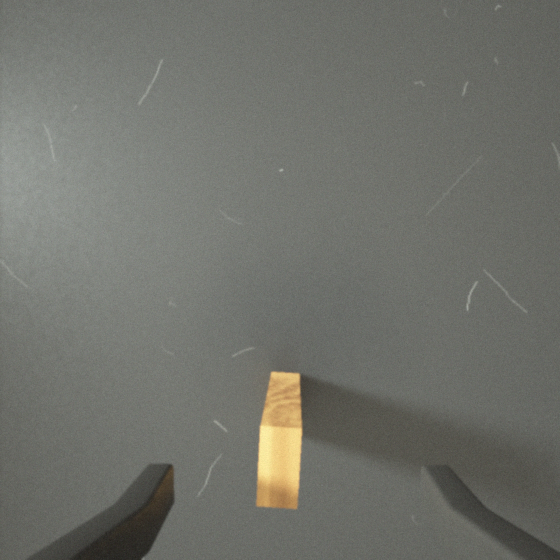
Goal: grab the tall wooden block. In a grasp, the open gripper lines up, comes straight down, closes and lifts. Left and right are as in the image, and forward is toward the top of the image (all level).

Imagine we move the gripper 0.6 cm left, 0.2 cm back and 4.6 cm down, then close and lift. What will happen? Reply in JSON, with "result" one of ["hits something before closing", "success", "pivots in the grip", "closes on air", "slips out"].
{"result": "success"}

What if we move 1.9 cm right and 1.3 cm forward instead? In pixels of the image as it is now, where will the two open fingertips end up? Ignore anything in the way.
(227, 447) and (477, 448)

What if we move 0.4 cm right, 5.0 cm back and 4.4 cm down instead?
(210, 541) and (399, 543)

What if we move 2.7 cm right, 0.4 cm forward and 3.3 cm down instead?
(259, 435) and (463, 436)
